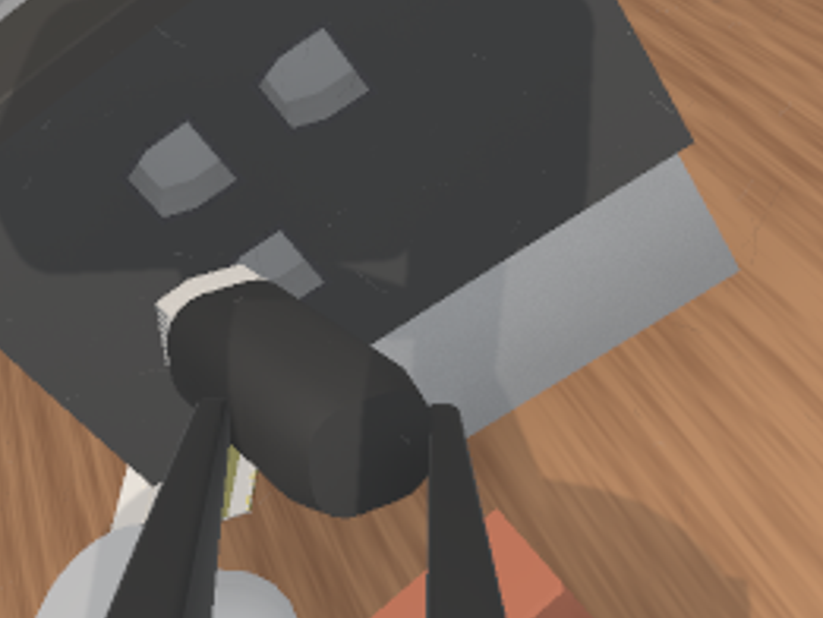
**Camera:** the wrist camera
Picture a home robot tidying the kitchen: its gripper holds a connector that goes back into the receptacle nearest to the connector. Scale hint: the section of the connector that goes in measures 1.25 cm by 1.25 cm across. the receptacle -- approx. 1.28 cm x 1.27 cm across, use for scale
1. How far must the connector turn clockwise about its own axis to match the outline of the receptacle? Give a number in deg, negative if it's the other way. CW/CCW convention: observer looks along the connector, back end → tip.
-32

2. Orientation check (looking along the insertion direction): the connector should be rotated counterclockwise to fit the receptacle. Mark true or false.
True
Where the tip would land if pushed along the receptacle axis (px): (187,190)

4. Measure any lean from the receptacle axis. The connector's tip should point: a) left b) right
b

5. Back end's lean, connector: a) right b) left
a

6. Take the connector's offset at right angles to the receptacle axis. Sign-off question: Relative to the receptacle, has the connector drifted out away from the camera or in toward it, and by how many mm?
Out away from the camera, 2.9 mm

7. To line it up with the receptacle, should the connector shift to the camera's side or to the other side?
the camera's side
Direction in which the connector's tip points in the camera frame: [-0.55, -0.38, 0.75]
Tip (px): (204,320)
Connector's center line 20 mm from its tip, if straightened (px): (217,415)
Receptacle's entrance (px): (178,174)

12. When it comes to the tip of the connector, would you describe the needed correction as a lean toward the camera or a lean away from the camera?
Toward
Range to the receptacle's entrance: 19.8 cm
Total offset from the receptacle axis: 3.1 mm
